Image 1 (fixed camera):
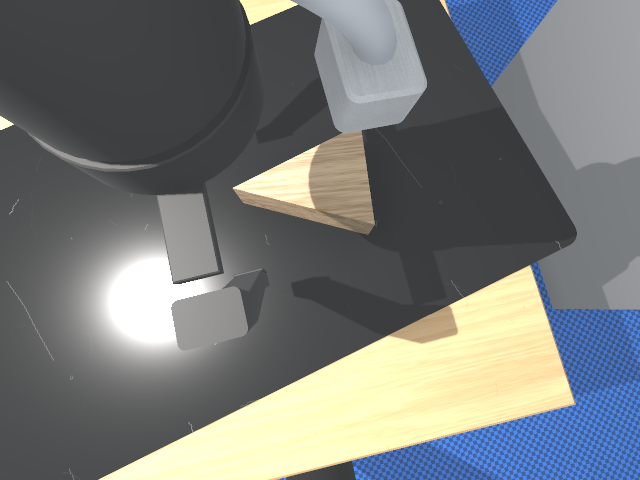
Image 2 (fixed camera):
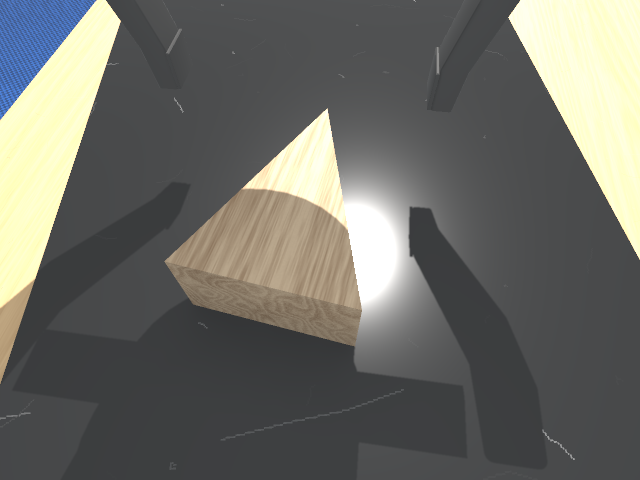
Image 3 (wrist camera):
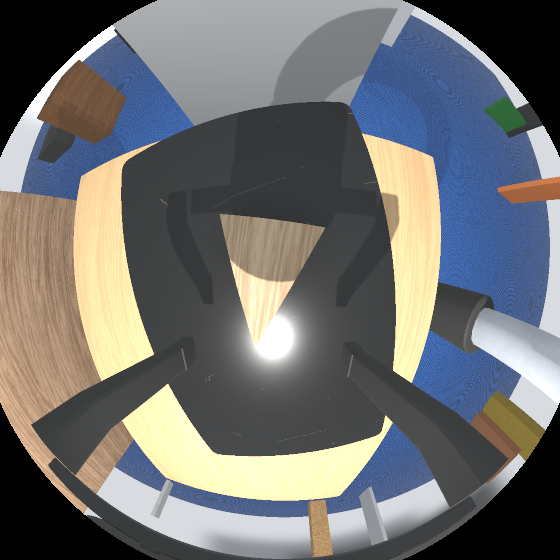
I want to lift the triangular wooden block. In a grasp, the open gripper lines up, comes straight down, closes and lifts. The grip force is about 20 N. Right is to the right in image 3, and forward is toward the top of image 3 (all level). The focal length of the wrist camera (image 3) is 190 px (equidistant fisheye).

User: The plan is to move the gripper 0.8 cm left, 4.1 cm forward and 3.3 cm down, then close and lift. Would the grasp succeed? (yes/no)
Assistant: yes

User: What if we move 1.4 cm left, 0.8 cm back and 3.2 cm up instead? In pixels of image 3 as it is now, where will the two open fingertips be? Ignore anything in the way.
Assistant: [161, 377] and [331, 392]

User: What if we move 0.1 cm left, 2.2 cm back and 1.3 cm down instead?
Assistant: [204, 363] and [332, 368]

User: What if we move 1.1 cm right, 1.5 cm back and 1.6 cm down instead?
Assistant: [218, 356] and [347, 357]

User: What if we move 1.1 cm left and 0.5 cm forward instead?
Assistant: [181, 340] and [327, 347]
